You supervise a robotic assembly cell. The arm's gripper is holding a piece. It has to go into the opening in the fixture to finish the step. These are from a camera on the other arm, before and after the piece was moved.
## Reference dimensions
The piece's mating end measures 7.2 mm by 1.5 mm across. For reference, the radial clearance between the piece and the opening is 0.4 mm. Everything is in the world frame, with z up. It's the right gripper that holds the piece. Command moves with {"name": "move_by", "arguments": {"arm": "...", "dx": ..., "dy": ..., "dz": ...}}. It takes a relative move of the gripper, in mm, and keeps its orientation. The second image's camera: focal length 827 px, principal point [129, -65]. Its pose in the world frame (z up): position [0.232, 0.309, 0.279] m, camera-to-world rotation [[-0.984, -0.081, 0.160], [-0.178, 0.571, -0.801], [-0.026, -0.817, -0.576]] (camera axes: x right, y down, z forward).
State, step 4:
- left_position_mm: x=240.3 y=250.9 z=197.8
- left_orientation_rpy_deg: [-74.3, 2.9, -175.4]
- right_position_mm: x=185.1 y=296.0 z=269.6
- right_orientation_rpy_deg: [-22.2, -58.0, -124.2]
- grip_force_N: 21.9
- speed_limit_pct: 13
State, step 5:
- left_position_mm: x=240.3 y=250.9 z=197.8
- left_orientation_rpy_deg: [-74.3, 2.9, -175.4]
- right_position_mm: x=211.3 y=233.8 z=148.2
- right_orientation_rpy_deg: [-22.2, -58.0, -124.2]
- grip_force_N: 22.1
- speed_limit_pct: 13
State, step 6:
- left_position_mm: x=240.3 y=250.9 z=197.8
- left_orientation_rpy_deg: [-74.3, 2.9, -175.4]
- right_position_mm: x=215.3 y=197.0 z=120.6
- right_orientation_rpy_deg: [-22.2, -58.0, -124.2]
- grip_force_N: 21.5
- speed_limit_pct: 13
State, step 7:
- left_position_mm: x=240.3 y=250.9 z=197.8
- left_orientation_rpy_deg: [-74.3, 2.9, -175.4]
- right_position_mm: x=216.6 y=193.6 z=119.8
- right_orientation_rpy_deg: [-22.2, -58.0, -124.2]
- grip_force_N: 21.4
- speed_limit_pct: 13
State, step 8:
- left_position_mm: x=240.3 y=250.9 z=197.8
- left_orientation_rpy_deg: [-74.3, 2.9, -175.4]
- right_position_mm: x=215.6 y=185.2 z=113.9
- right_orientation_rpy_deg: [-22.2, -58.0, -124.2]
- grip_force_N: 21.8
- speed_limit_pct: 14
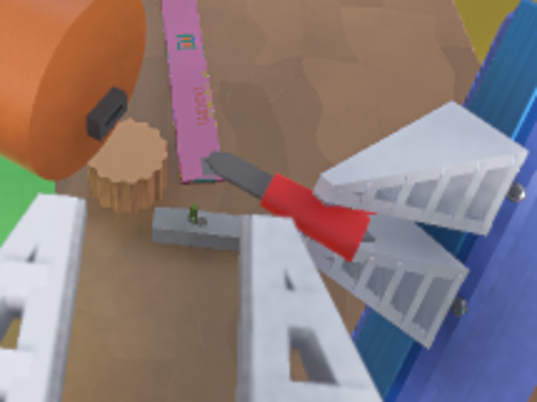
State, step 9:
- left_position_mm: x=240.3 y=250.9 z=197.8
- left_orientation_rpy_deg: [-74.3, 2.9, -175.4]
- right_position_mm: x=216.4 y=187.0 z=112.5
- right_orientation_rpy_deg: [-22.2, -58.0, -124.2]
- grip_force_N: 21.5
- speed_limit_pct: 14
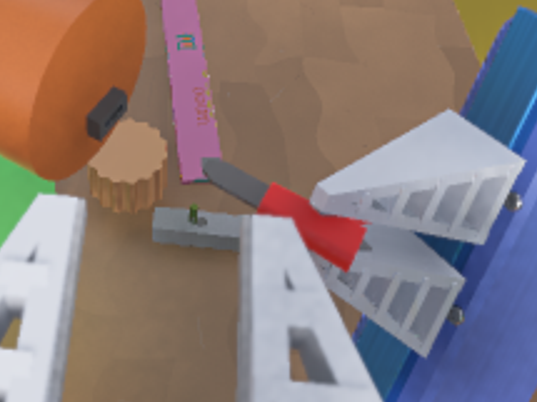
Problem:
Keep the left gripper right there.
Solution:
{"name": "move_by", "arguments": {"arm": "left", "dx": 0.0, "dy": 0.0, "dz": 0.0}}
